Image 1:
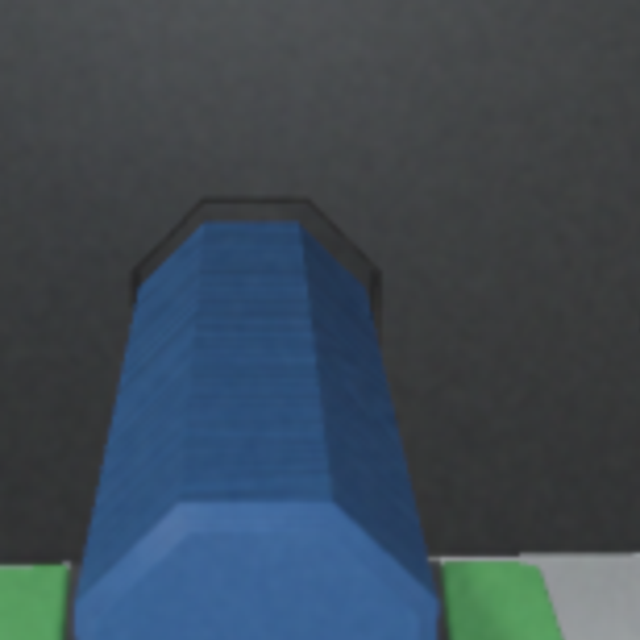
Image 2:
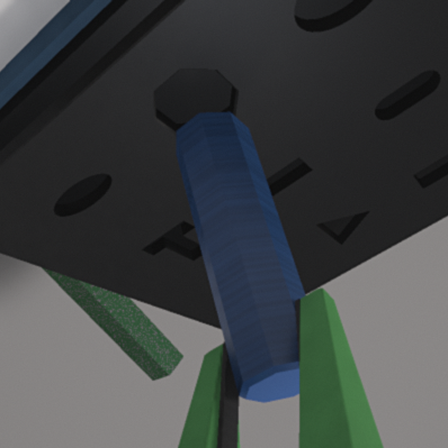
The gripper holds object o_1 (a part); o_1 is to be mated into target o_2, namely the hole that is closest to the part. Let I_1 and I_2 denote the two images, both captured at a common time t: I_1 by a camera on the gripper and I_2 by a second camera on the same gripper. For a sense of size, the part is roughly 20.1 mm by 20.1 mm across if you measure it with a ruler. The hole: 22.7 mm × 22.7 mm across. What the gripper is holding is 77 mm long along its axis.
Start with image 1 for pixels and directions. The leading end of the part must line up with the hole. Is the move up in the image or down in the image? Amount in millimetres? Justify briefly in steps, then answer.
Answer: Tip at (253, 331), hole at (257, 322)
Gap along the axis ≈ 11.8 mm
Pushed straight in, it lands at (250, 299)
Its miss has a component of 22.3 px up in the image
Scale that way ≈ 10.23 px/mm
Offset = 22.3 / 10.23 = 2.2 mm
Answer: Down, 2.2 mm
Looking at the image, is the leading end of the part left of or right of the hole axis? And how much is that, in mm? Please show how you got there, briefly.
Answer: Tip at (253, 331), hole at (257, 322)
Gap along the axis ≈ 11.8 mm
Pushed straight in, it lands at (250, 299)
Its miss has a component of 6.4 px left
Scale that way ≈ 10.45 px/mm
Offset = 6.4 / 10.45 = 0.6 mm
Answer: Left, 0.6 mm
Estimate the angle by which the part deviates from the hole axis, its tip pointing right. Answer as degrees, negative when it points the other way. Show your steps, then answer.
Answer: Tip at (253, 331)
50 mm back along its center line: (256, 516)
If it were straight, that would be at (270, 516)
The difference has a component of 14.4 px left
At about 14.73 px/mm, that's 14.4 / 14.73 = 1.0 mm
Its tail end leans asin(1.0 / 50) = 1° that way, so its tip points right
Answer: 1
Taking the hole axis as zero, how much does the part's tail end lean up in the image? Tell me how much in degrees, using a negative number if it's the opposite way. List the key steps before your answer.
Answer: Tip at (253, 331)
50 mm back along its center line: (256, 516)
If it were straight, that would be at (270, 516)
The difference has a component of 0.5 px up in the image
At about 13.85 px/mm, that's 0.5 / 13.85 = 0.0 mm
Its tail end leans asin(0.0 / 50) = 0° that way
Answer: 0
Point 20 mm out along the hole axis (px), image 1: (263, 379)
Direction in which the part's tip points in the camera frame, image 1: [-0.09, -0.39, 0.92]
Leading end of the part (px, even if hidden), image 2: (211, 138)
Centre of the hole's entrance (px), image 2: (196, 105)
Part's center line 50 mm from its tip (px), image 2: (255, 285)
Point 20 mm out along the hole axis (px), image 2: (210, 157)
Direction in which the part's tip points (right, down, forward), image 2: [-0.29, -0.87, 0.39]
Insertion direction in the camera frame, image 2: [-0.28, -0.88, 0.38]
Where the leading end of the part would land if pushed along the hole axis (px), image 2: (203, 108)
